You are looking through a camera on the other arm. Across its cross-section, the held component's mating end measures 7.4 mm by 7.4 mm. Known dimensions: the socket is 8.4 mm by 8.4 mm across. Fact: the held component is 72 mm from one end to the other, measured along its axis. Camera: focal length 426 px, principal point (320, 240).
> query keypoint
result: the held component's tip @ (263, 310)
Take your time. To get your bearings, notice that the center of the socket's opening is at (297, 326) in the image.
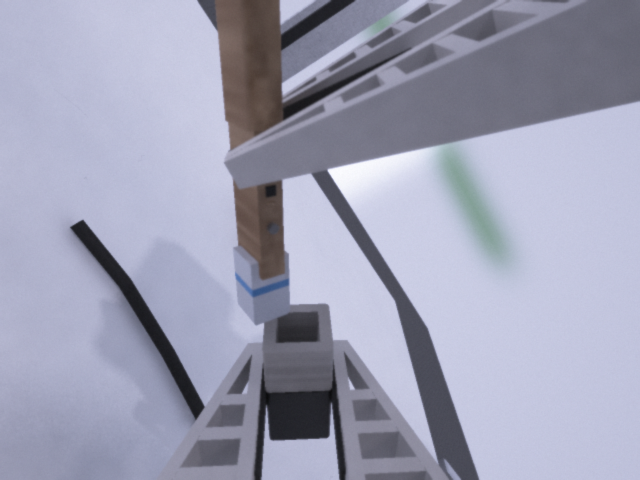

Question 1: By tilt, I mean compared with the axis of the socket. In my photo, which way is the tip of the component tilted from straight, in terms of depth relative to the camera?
Toward the camera
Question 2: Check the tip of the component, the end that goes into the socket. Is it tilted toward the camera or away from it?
Toward the camera
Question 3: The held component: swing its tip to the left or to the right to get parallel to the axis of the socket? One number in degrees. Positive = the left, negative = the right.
-1
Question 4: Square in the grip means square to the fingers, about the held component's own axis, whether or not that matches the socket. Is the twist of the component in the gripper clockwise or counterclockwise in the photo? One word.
counterclockwise
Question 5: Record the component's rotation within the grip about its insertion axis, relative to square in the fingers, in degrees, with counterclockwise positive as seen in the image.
+30°
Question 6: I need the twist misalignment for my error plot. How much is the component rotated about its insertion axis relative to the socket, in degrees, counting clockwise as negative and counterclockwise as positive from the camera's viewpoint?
30°
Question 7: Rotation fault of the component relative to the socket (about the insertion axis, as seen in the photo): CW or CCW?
CCW
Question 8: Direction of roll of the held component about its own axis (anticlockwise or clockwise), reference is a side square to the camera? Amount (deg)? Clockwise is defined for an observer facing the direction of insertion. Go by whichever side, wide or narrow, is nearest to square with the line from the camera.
anticlockwise, 25°
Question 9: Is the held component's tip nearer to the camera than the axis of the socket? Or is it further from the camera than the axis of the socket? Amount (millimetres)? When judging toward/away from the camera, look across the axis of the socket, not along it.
further, 0.8 mm
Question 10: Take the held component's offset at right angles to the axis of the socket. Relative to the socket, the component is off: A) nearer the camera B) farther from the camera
B
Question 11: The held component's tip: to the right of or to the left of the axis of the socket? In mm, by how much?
left, 6.4 mm
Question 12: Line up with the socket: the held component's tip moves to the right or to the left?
right
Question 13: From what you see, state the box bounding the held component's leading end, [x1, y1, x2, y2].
[240, 297, 287, 325]
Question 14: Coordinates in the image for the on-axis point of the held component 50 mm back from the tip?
(247, 15)
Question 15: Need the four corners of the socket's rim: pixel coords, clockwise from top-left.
(276, 312), (317, 311), (320, 341), (275, 343)
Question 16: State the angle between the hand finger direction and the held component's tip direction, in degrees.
65°
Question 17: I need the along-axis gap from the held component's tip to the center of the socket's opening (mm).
3.9 mm
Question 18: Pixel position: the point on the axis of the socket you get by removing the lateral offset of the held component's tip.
(297, 311)
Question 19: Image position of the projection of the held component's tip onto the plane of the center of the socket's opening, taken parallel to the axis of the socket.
(265, 325)
